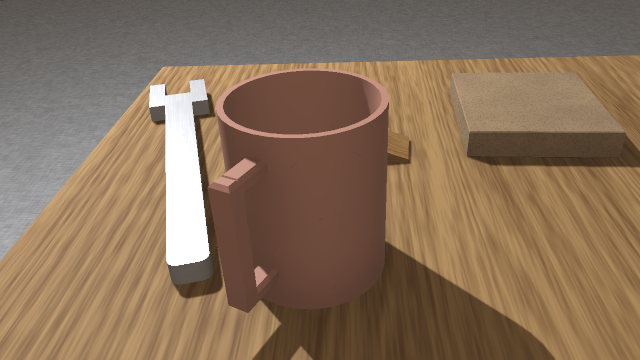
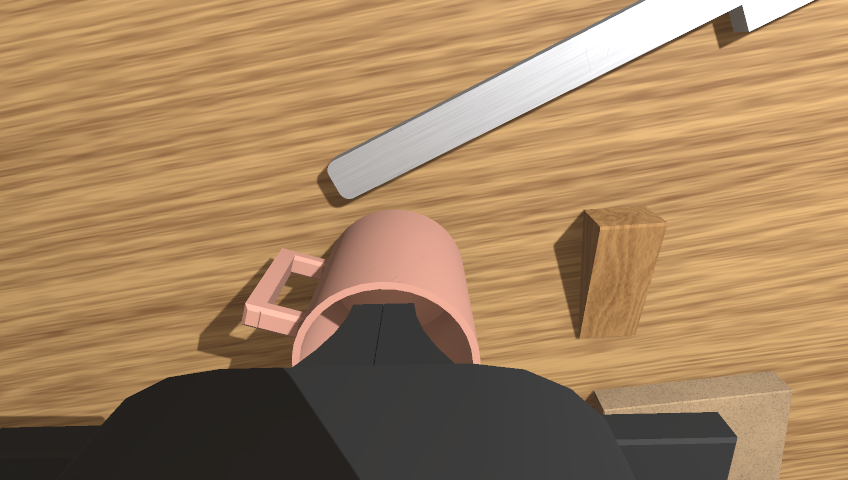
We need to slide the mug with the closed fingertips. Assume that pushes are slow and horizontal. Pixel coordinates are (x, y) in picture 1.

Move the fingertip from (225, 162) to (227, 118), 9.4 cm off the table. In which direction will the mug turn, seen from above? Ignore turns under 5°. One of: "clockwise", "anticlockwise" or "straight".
clockwise
